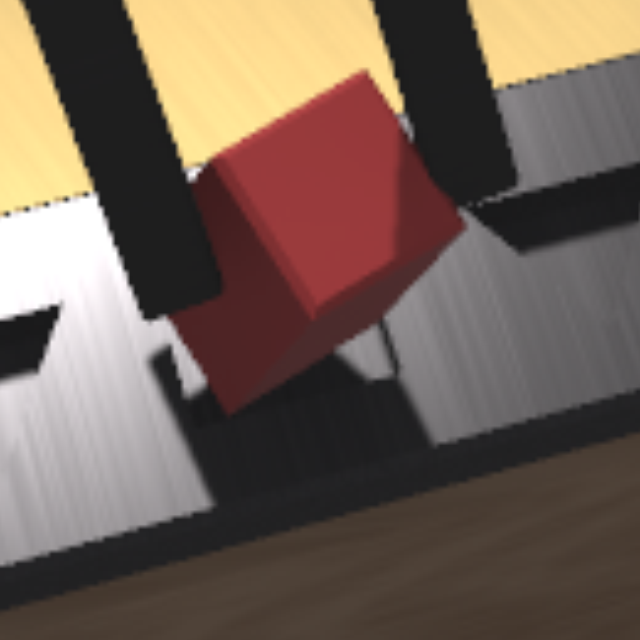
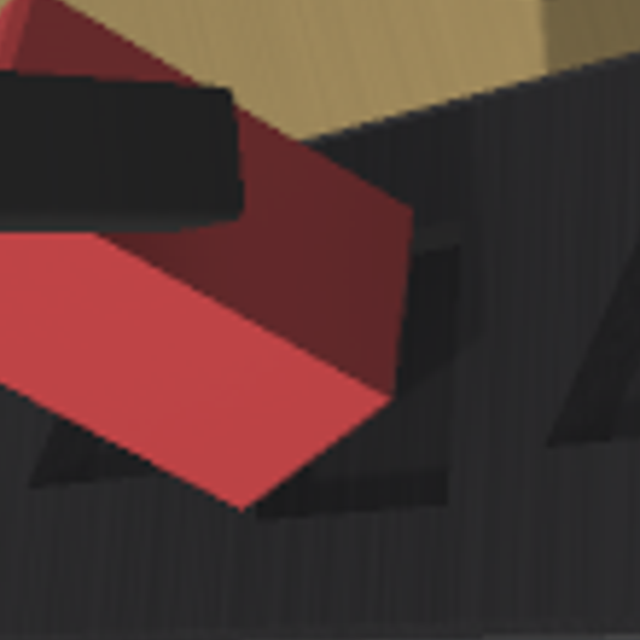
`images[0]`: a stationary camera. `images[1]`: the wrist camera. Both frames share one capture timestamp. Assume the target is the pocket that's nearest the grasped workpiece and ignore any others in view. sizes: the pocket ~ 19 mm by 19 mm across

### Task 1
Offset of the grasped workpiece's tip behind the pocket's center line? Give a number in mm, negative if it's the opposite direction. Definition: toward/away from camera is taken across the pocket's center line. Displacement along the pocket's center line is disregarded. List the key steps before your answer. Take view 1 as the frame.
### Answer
View 1: tip at (252, 296), pocket at (272, 311)
View 2: tip at (337, 364), pocket at (356, 374)
Let g be the gap along the axis, d the offset away from view 1's camera, and s the offset to the right in view 1
s ≈ -1.7 mm
In view 1 it looks 1.5 mm out along the axis: 0.52 g + 0.86 d = 1.5
In view 2 it looks 1.4 mm out along the axis: 0.75 g - 0.03 d + 0.66 s = 1.4
Solving: g = 3.4 mm, d = -0.3 mm
Answer: -0.3
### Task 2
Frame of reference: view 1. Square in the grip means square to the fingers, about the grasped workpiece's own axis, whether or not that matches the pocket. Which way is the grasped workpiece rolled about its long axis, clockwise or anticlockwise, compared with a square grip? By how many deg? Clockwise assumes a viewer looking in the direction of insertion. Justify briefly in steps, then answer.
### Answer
Across its tip, its midline runs from (209, 228) to (295, 364)
Square in the fingers, that would run from (227, 220) to (278, 372)
So it's rolled about 14° anticlockwise
Answer: anticlockwise, 14°
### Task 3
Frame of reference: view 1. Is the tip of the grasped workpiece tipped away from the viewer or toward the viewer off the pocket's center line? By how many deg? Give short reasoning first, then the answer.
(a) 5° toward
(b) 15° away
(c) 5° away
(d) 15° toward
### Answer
Tip at (252, 296)
30 mm back along its center line: (337, 194)
If it were straight, that would be at (242, 110)
The difference has a component of 77.6 px toward the viewer
At about 9.99 px/mm, that's 77.6 / 9.99 = 7.8 mm
Its rear end leans asin(7.8 / 30) = 15° that way, so its tip points away from the viewer
Answer: b
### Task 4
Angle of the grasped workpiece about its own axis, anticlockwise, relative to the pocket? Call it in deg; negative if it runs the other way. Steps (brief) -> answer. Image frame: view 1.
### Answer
Across its tip, its midline runs from (209, 228) to (295, 364)
Matched to the pocket, that would run from (235, 219) to (270, 374)
So it's rolled about 20° anticlockwise
Answer: 20
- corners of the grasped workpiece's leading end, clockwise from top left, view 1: (142, 268), (275, 189), (361, 323), (229, 405)
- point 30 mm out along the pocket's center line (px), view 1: (263, 128)
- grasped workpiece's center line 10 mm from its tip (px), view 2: (214, 295)
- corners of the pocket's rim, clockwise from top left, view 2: (274, 258), (462, 218), (447, 505), (255, 521)
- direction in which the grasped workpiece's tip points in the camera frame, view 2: [0.81, 0.47, 0.35]
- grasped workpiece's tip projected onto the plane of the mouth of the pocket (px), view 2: (373, 373)
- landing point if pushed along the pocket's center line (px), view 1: (253, 315)
